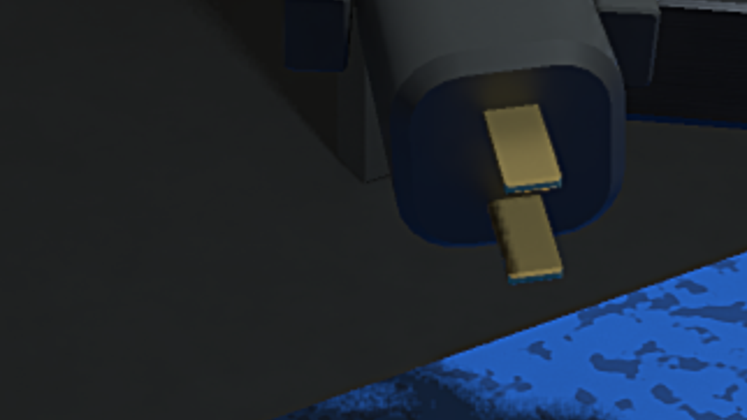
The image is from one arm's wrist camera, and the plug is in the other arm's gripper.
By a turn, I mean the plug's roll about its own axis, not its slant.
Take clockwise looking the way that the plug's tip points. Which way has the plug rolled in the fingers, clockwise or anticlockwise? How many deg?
clockwise, 5.8°
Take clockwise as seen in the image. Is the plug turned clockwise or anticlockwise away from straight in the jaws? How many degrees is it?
anticlockwise, 5.8°
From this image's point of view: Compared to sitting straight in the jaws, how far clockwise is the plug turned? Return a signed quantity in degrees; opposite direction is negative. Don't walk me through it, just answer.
-5.8
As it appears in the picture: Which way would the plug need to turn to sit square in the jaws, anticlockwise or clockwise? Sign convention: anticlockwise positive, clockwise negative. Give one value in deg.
-5.8
